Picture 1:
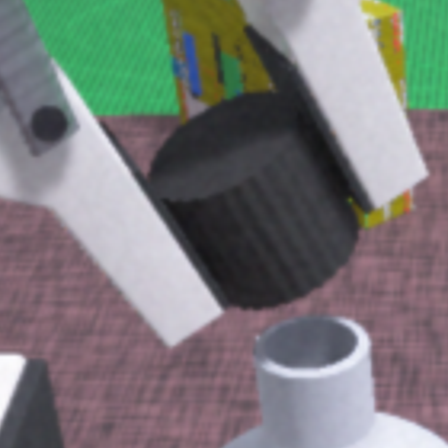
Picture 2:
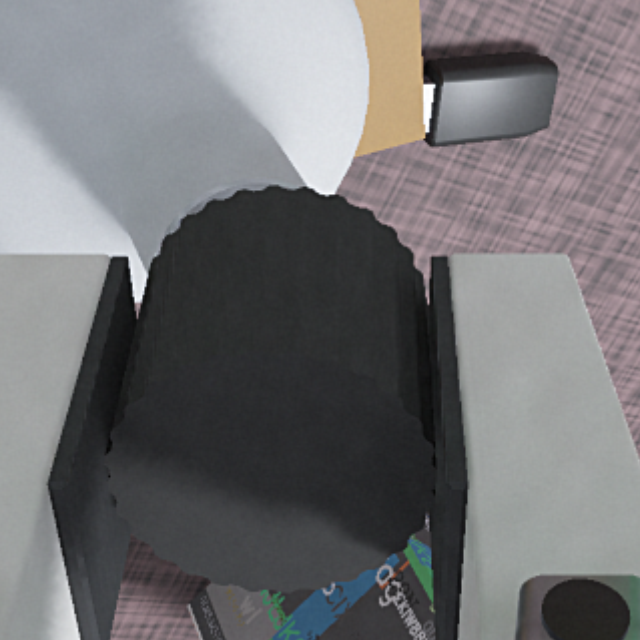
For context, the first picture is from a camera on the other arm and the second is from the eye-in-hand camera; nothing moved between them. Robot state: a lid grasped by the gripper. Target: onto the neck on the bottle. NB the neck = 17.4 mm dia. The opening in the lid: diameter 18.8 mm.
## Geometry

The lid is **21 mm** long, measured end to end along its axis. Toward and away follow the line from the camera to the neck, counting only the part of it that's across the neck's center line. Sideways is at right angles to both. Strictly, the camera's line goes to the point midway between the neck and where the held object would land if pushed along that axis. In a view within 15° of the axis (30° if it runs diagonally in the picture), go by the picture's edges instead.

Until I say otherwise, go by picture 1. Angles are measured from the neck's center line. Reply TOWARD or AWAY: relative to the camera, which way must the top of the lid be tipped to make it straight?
AWAY

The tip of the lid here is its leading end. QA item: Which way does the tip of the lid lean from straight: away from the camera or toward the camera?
The tip leans 6° away from the camera.

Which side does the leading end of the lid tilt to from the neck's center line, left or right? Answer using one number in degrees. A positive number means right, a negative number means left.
21

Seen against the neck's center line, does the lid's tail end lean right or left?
left

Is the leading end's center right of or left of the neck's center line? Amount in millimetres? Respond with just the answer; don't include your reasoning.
left, 1.8 mm

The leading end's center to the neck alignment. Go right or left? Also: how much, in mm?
right, 1.8 mm

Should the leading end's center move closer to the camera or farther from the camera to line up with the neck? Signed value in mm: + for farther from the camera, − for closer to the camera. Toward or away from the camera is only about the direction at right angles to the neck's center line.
-3.9
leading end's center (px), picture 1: (288, 254)
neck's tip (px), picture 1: (310, 343)
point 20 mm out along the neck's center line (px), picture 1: (297, 224)
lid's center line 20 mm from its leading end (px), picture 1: (224, 148)
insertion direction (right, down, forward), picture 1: [0.03, 0.79, 0.61]
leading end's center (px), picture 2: (286, 307)
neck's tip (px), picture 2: (246, 263)
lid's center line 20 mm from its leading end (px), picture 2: (272, 474)
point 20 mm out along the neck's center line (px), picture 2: (320, 394)
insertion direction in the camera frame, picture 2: [-0.37, -0.58, 0.72]
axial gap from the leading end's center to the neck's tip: 13.3 mm
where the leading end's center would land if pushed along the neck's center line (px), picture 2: (239, 225)
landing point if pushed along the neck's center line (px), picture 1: (297, 331)
